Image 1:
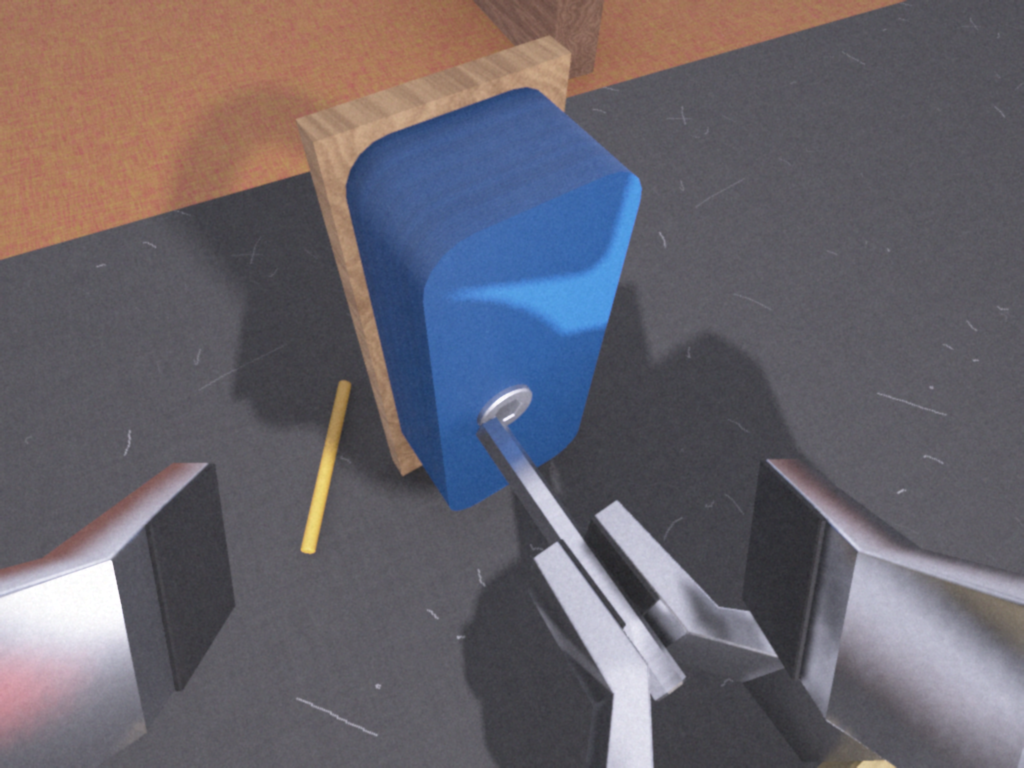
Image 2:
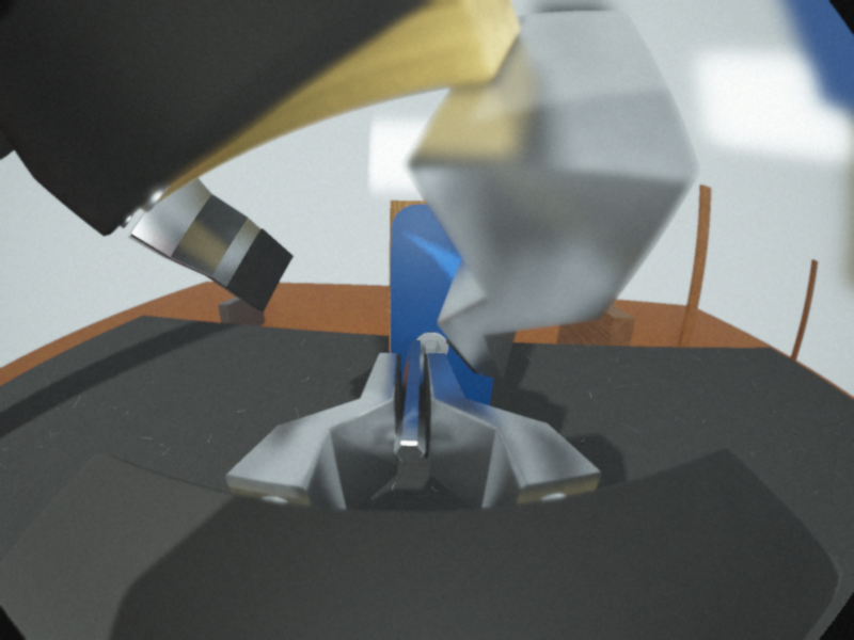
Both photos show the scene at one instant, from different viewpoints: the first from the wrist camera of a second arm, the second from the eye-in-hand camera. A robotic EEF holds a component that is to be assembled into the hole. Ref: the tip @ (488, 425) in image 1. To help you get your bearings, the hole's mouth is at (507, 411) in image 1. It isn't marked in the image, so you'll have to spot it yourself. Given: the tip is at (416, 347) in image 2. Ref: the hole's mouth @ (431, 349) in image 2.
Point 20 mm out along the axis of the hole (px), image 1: (562, 484)
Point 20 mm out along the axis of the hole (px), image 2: (433, 373)
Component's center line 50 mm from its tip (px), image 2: (410, 428)
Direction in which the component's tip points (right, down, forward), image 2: [0.01, -0.29, 0.96]
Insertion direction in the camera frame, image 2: [-0.01, -0.29, 0.96]
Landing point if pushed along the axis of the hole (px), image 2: (416, 345)
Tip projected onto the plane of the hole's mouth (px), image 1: (485, 421)
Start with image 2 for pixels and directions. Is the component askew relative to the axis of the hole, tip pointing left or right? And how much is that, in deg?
Right, 1°
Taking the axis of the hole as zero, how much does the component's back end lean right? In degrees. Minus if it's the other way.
-1
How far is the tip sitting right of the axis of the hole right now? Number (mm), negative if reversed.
-5.6
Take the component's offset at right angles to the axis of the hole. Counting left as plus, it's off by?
5.6 mm
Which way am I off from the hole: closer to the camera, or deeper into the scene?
Closer to the camera.
